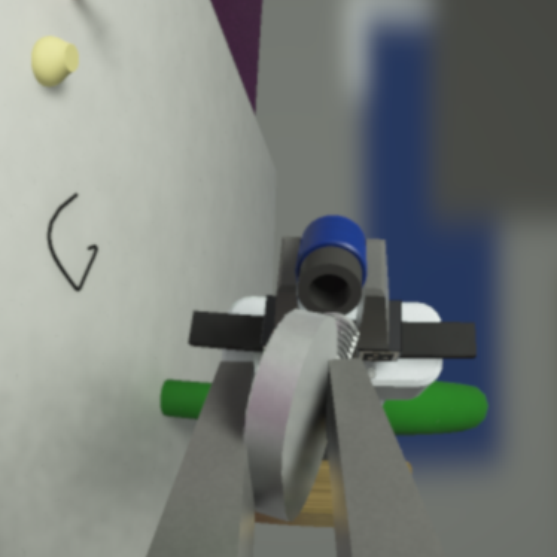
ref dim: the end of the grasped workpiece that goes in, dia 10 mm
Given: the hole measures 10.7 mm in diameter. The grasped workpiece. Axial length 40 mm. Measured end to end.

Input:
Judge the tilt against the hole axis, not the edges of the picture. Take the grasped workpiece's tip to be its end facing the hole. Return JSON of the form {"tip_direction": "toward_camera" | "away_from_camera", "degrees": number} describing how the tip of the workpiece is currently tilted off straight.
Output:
{"tip_direction": "toward_camera", "degrees": 5}

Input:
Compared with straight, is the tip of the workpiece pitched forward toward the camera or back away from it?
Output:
The tip is pitched forward toward the camera.

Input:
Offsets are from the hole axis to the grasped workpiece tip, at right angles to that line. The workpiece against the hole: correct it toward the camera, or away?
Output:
away

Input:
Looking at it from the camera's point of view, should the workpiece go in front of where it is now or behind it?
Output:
behind

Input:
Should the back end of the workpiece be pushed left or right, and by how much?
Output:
Right, 13°

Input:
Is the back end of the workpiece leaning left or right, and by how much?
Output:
Left, 13°

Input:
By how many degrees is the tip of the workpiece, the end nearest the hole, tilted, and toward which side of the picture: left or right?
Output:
13° to the right

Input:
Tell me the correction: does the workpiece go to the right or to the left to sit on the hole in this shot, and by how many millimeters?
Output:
To the left, 2.2 millimeters

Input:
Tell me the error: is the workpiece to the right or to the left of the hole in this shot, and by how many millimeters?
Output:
To the right, 2.2 millimeters

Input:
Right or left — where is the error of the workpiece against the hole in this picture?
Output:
Right
